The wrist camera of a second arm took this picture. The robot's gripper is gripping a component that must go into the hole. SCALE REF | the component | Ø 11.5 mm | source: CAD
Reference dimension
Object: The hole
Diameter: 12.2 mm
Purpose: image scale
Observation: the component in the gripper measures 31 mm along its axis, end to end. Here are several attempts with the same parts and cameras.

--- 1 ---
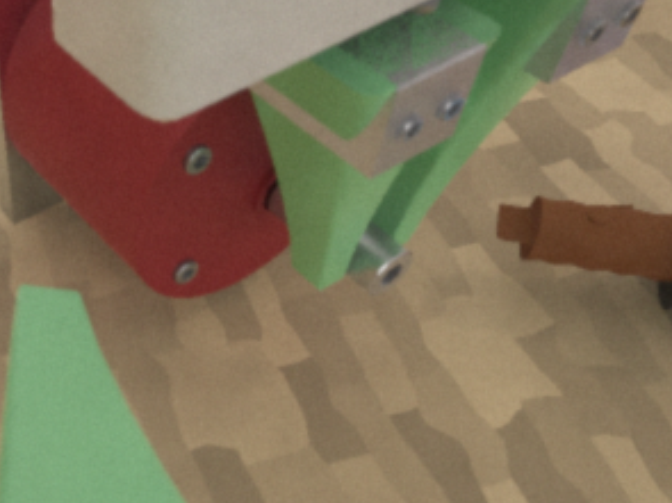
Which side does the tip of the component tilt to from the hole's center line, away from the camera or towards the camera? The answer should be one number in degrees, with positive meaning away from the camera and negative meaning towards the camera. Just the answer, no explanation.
0

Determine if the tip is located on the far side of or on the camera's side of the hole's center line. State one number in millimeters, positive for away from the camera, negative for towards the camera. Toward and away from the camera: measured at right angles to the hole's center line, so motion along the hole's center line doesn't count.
0.1

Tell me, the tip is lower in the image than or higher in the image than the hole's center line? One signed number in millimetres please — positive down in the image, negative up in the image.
-0.1

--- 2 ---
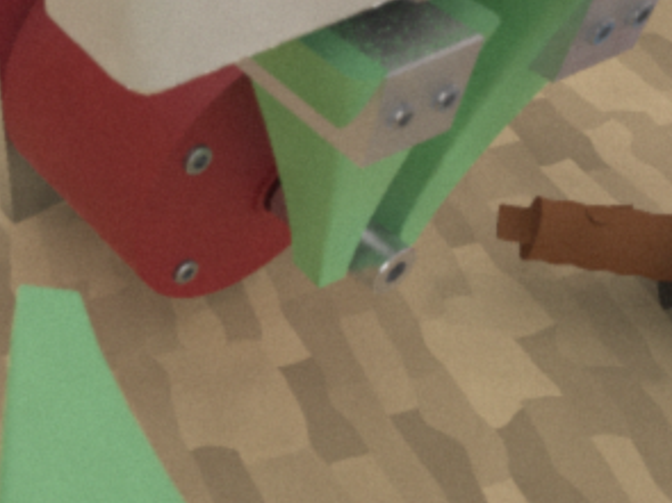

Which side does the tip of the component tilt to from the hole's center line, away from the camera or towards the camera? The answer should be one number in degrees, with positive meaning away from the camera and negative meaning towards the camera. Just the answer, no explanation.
3

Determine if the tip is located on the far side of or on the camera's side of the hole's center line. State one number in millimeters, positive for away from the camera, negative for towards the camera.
-0.3

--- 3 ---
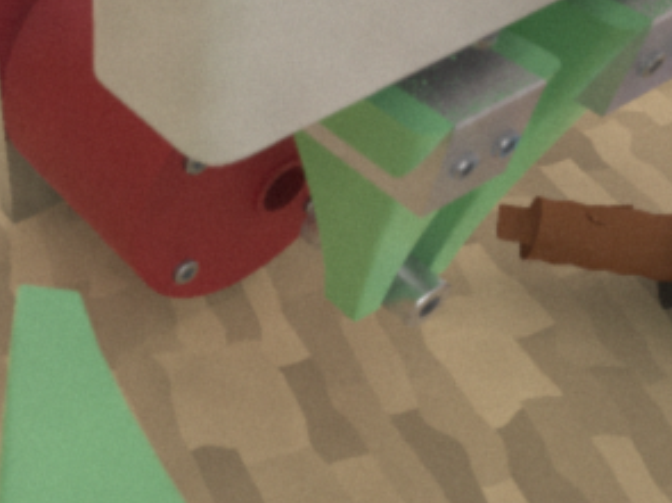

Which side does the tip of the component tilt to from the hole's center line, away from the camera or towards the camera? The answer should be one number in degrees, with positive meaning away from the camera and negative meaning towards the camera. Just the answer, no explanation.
0

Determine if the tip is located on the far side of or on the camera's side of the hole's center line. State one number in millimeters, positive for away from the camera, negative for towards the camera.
0.0

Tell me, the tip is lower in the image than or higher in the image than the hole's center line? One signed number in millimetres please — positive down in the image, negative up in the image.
0.0

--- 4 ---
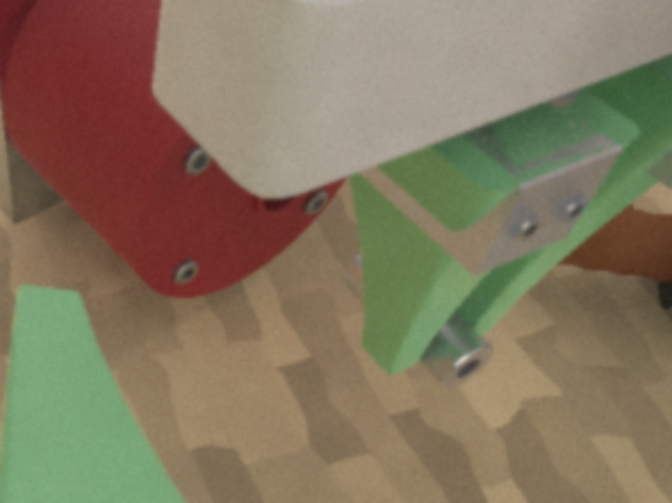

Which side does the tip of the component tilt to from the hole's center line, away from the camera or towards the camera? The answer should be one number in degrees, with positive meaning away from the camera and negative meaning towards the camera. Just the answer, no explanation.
4

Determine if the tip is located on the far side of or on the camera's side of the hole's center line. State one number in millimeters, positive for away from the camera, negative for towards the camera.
2.5

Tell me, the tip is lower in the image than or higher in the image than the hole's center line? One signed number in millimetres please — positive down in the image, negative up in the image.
1.9

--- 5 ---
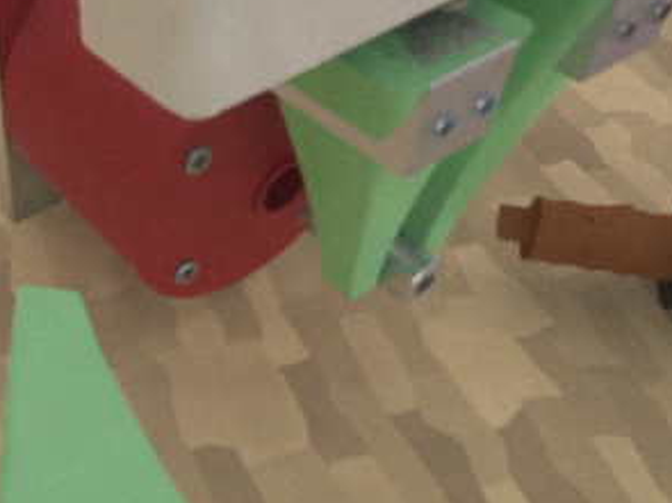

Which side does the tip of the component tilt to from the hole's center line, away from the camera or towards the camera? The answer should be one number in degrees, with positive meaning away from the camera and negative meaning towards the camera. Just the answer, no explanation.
-1

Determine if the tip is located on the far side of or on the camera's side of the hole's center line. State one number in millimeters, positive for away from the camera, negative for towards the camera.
1.6

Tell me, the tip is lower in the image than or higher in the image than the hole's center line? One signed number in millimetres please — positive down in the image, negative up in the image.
-1.9

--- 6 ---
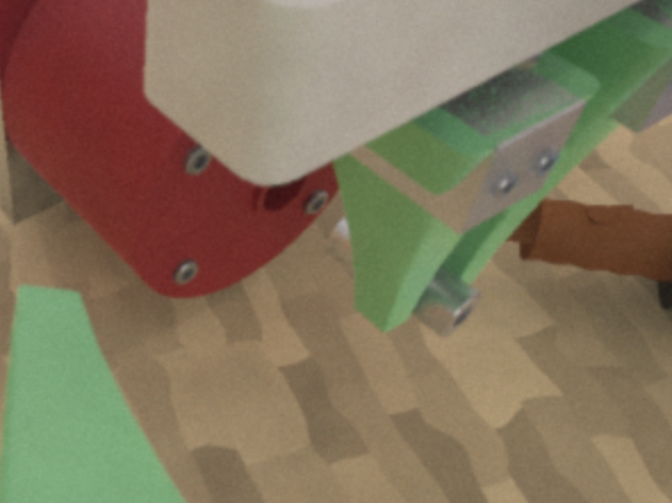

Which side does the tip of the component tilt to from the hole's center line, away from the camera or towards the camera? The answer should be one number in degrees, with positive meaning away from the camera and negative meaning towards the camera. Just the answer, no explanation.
-5

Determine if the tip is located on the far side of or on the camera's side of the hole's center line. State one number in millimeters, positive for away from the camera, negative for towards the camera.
4.9

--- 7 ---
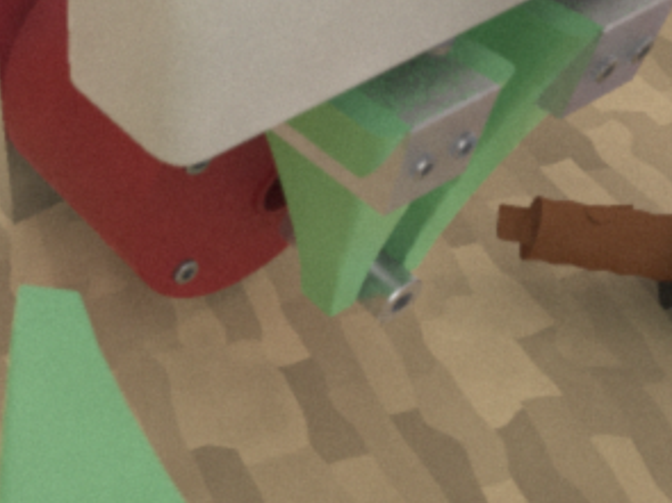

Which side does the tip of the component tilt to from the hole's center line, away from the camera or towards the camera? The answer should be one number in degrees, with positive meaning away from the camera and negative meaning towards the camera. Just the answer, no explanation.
0

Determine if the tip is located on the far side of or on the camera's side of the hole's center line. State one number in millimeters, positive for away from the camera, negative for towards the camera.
3.0

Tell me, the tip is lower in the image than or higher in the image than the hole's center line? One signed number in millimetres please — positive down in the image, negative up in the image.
2.7
